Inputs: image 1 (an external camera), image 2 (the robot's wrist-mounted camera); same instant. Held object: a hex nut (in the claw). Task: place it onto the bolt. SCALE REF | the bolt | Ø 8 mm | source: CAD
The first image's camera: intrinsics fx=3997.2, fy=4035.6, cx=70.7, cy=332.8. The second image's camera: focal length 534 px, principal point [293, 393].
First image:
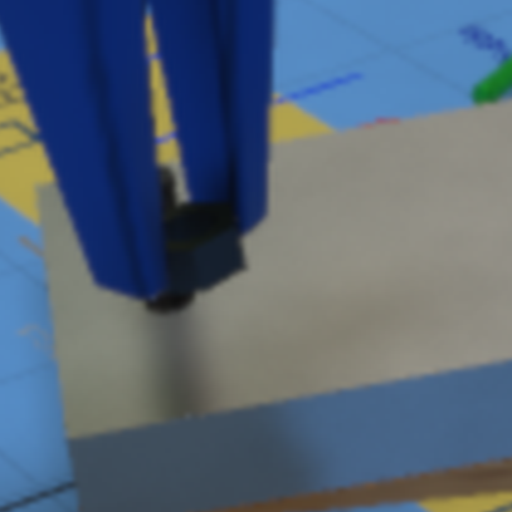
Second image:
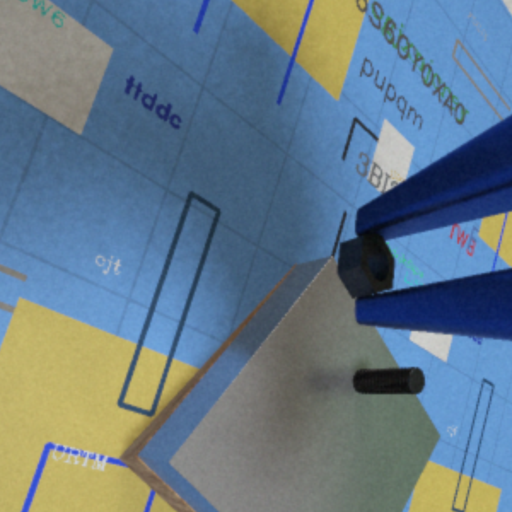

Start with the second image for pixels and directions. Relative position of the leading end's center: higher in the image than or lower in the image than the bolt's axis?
higher
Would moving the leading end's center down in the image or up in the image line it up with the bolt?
down
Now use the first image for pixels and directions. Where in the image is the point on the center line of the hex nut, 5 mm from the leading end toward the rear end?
[191, 237]
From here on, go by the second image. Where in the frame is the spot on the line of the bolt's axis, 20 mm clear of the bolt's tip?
[484, 380]
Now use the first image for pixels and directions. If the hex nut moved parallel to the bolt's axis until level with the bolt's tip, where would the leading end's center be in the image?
[205, 301]
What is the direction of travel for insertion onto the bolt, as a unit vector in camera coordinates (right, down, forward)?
[0.17, 0.87, 0.47]
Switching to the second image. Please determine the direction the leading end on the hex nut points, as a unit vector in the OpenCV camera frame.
[-0.73, 0.07, 0.68]
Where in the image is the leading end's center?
[354, 269]
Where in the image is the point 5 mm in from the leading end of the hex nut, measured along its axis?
[372, 264]
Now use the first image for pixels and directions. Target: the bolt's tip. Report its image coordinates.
[147, 175]
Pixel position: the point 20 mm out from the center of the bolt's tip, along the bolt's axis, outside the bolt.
[125, 51]
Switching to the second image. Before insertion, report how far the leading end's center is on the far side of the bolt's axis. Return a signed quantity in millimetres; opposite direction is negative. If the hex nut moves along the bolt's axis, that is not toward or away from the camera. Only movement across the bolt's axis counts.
-29.6
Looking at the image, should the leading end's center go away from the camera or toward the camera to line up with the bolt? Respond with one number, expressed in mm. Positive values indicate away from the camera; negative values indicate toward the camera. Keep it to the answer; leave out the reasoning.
29.6
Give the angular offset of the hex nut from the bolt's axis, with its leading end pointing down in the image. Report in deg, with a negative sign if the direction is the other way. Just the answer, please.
4
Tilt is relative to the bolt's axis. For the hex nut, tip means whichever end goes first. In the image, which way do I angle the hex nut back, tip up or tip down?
Tip up
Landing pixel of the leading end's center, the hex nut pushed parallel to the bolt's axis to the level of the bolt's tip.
[338, 273]
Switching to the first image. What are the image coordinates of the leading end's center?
[200, 269]
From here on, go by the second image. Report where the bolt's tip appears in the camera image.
[417, 380]
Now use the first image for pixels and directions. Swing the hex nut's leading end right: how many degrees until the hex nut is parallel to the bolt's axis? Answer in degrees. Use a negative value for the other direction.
-6
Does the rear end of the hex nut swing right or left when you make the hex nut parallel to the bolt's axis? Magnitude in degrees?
6° right
